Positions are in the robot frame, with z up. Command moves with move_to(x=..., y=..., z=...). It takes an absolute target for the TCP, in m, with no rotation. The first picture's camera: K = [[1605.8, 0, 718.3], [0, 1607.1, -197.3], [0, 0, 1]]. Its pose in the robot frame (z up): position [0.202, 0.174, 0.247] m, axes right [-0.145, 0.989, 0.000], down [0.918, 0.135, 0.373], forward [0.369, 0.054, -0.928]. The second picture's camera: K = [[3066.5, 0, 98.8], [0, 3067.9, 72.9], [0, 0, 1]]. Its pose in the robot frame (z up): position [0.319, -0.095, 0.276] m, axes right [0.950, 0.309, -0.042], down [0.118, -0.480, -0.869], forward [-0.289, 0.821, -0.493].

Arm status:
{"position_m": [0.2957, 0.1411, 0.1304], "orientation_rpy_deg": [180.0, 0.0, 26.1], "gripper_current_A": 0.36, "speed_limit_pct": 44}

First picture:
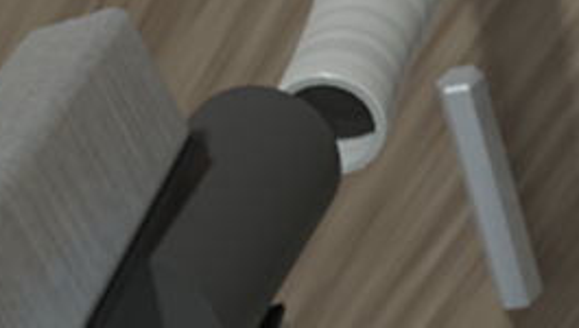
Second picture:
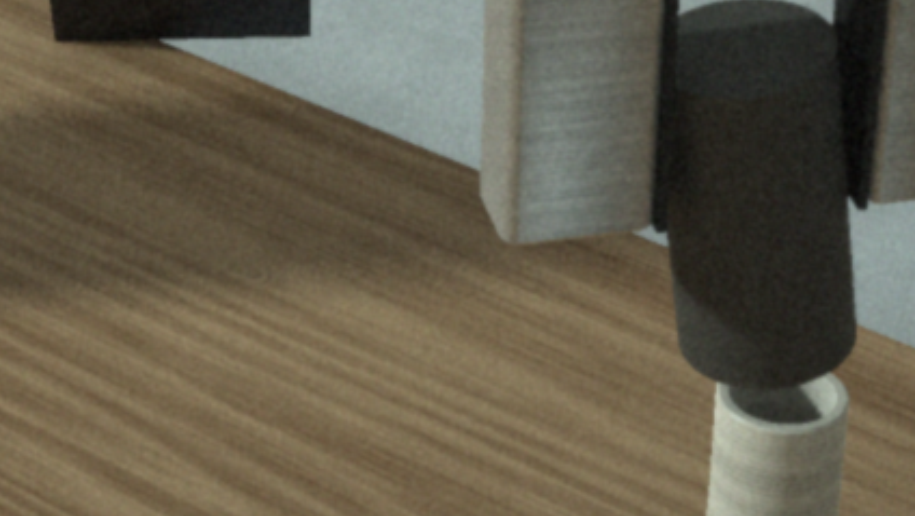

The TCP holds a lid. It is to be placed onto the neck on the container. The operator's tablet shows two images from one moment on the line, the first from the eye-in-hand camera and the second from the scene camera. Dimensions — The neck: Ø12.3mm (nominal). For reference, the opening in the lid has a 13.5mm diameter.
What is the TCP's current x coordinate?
0.2957

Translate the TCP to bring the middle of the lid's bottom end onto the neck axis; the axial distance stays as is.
move_to(x=0.2972, y=0.1455, z=0.1304)

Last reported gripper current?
0.36 A
